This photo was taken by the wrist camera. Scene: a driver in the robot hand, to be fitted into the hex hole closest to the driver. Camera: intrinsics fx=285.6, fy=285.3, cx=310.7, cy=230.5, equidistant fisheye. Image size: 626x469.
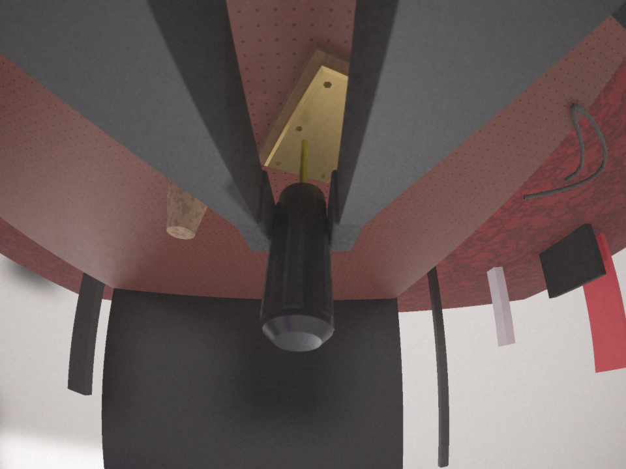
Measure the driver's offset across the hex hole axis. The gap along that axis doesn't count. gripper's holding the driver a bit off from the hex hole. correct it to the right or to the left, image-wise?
to the left

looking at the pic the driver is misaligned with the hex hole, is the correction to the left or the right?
to the left

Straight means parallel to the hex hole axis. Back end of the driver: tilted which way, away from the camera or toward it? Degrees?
Toward the camera, 20°
